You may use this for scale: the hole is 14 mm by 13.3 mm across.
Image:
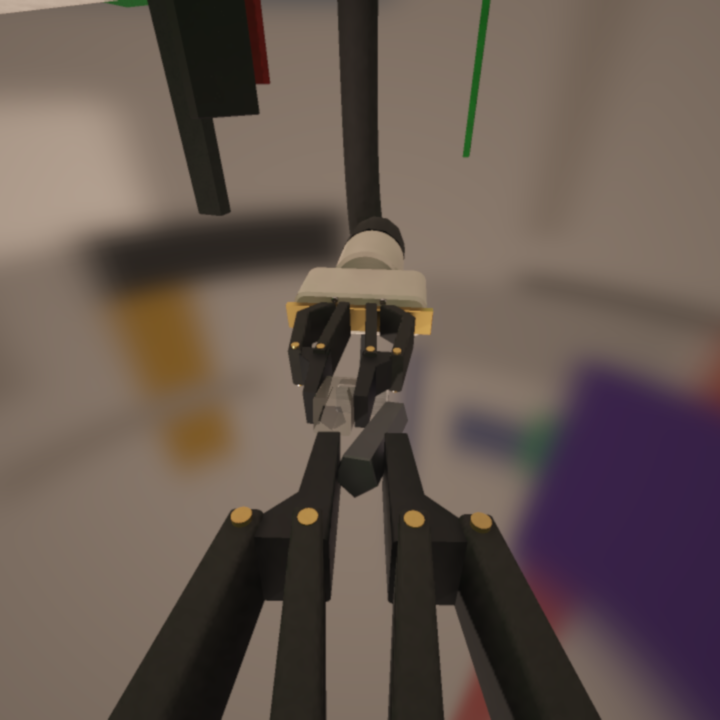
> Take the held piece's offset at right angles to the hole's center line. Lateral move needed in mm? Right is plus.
-28.6 mm
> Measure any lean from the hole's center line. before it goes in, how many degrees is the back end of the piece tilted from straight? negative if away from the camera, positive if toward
+9°
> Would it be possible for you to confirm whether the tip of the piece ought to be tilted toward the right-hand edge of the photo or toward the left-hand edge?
It ought to be tilted toward the left-hand edge.
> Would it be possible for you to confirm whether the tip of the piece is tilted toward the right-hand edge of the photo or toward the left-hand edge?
It is tilted toward the right-hand edge.
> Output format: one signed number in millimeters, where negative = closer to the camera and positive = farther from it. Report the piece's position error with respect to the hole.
-11.1
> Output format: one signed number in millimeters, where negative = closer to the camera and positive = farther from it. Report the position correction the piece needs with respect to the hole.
11.1
